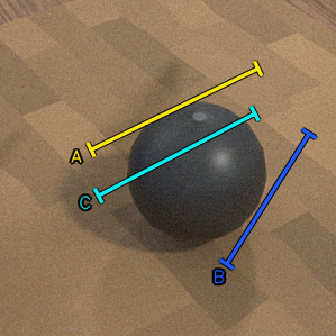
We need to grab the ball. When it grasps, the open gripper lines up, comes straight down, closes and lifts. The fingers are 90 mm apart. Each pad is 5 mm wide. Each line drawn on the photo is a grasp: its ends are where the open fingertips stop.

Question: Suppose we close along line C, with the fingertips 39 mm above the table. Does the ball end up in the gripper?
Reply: Yes.
